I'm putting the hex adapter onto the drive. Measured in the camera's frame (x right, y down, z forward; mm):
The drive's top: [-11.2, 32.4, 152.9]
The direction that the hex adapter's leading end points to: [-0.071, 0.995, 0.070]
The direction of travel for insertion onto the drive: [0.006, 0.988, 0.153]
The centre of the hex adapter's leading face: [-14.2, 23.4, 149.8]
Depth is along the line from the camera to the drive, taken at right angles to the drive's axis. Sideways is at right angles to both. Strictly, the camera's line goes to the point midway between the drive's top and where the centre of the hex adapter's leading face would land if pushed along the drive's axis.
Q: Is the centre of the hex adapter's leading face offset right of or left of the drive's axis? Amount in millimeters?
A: Left, 3.1 mm
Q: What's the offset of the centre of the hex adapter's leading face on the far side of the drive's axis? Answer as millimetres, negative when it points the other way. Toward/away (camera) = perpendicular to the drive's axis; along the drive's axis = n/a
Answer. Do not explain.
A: -1.4
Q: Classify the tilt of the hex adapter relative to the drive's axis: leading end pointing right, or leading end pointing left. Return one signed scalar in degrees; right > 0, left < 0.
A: -5
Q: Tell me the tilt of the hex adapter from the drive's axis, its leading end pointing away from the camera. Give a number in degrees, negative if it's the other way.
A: -4
